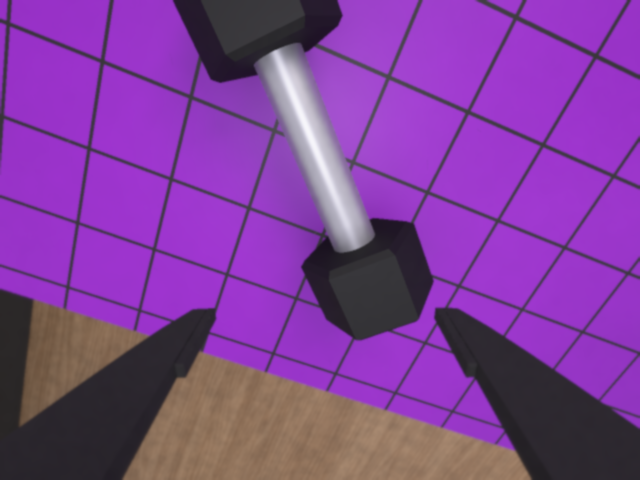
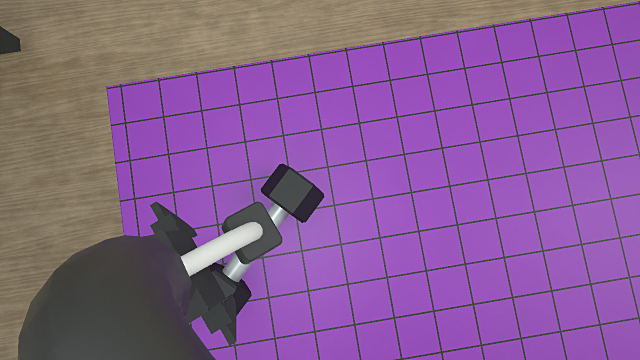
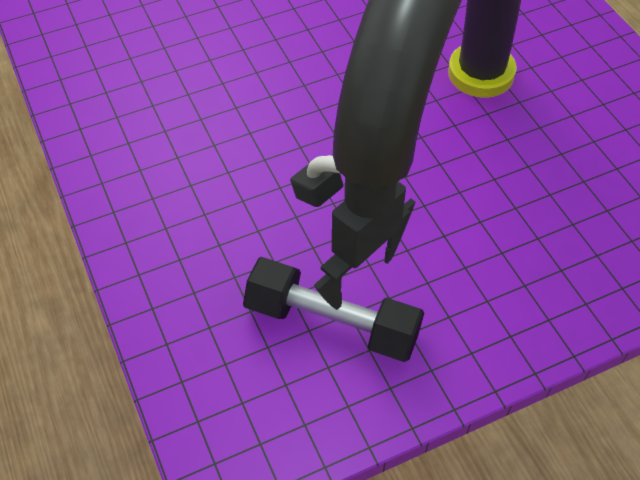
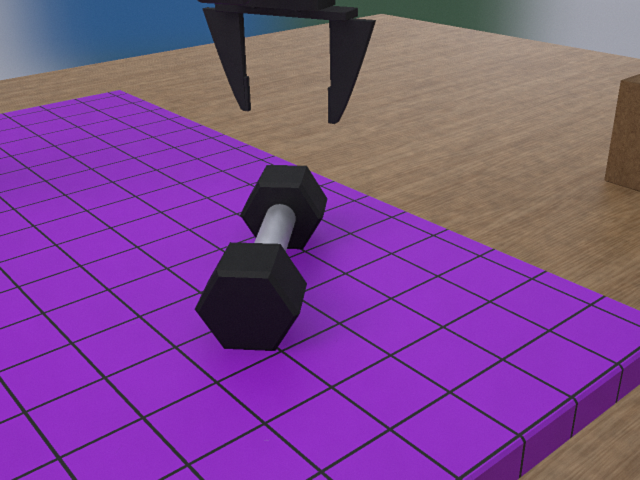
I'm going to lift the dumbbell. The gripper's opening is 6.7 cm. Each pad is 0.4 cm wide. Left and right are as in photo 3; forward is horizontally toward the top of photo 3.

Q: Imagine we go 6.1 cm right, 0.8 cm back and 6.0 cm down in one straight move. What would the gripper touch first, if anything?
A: Nothing
